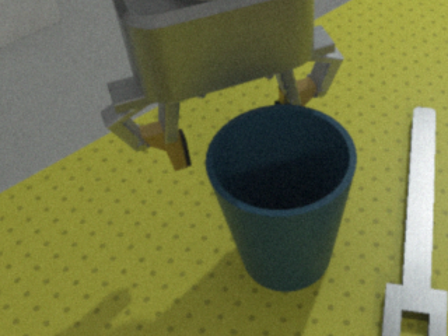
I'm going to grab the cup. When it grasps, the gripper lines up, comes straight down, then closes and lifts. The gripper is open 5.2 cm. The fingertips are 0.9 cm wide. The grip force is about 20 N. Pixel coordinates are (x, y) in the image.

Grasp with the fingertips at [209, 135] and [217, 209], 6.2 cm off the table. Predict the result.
A finger hits the cup on the way in.
